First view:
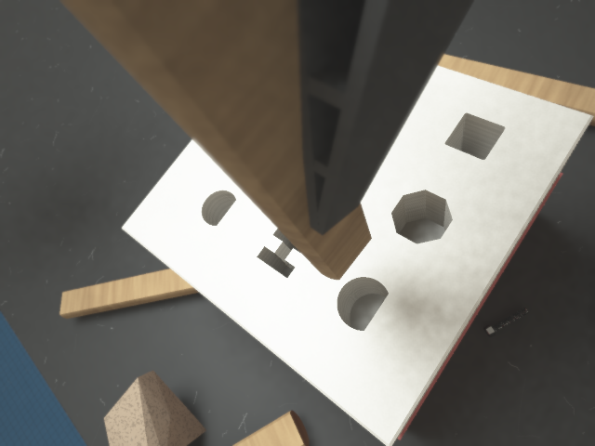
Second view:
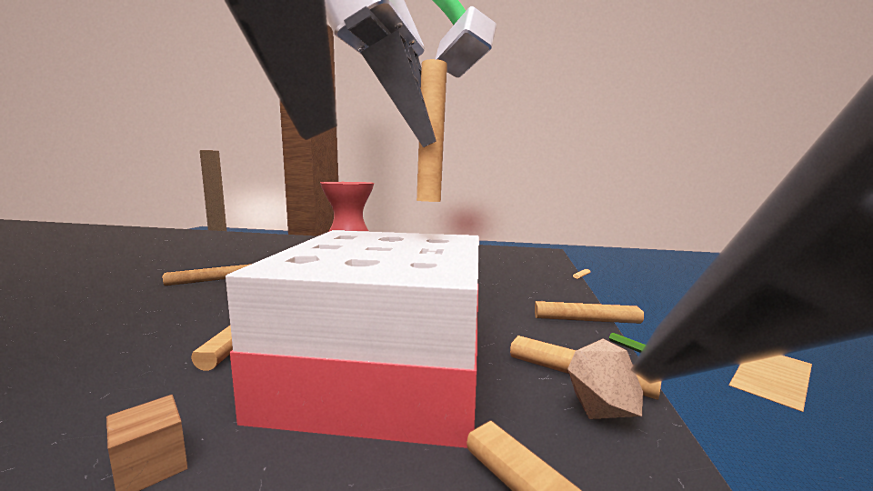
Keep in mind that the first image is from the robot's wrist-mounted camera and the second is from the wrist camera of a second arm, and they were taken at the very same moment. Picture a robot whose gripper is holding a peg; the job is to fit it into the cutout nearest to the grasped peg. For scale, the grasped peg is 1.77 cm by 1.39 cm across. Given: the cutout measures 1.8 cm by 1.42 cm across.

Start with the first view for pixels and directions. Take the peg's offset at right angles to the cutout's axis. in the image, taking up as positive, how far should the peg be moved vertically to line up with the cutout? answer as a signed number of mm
-9.0 mm
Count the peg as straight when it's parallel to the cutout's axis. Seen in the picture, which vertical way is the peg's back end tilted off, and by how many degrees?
Down, 3°
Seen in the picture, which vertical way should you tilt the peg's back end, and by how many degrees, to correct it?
Up, 3°
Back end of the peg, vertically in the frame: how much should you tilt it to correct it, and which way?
3°, up
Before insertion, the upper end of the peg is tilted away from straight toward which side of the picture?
Right
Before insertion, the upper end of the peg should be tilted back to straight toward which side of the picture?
Left
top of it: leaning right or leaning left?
right
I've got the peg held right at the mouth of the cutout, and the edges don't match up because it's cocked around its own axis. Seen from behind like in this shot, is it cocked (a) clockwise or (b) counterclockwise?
a
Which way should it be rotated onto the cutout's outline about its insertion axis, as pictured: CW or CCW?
CCW
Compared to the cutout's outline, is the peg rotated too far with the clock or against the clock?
with
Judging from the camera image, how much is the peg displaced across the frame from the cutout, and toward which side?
1.2 mm toward the left
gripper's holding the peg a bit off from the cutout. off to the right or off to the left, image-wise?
to the left
